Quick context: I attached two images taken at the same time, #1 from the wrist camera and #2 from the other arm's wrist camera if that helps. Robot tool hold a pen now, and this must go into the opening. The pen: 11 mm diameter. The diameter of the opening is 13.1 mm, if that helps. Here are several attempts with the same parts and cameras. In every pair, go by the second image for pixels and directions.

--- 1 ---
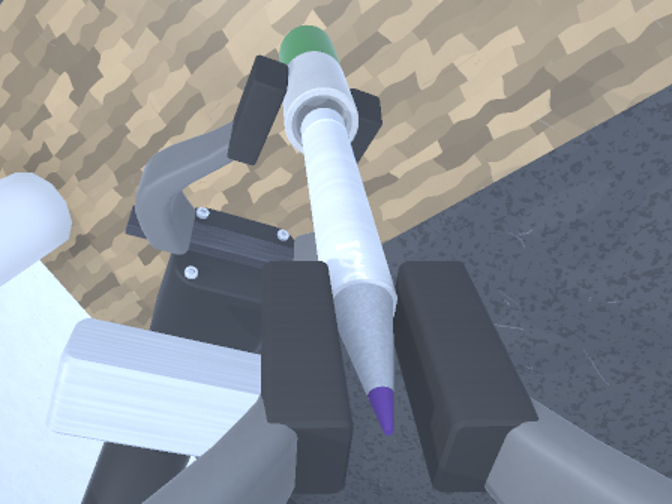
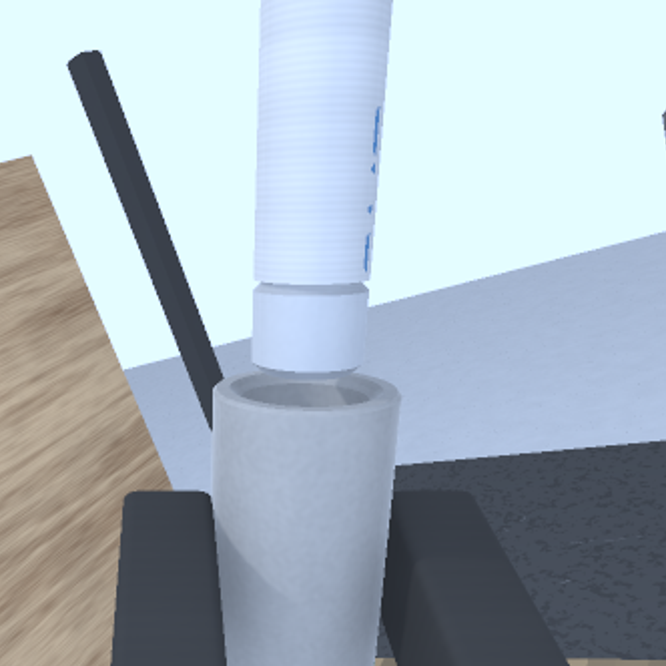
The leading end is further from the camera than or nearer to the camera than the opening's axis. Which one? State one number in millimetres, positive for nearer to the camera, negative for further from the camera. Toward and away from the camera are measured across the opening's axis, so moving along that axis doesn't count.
0.0
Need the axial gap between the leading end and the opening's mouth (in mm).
1.8 mm

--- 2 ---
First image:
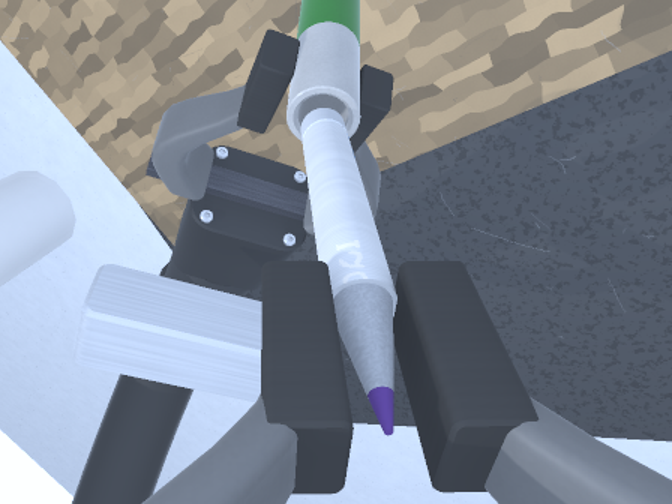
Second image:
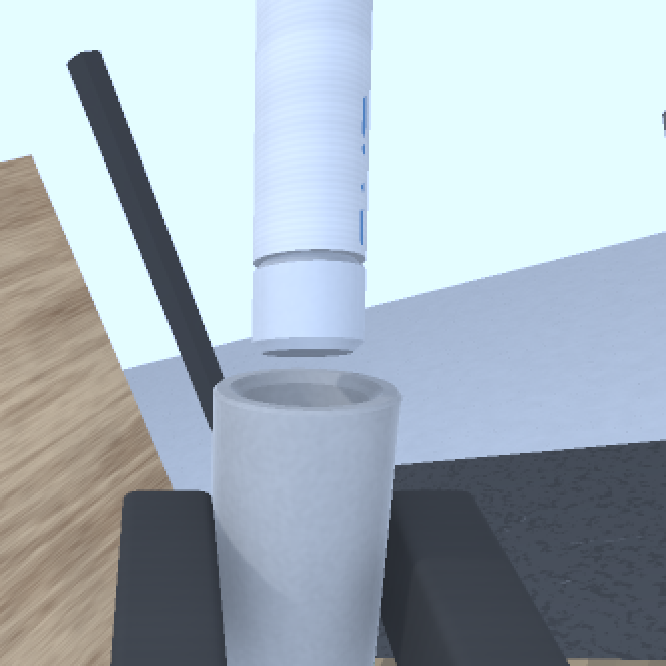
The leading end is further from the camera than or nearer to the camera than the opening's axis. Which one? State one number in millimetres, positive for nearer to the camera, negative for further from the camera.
0.0
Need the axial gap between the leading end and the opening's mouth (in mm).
3.5 mm
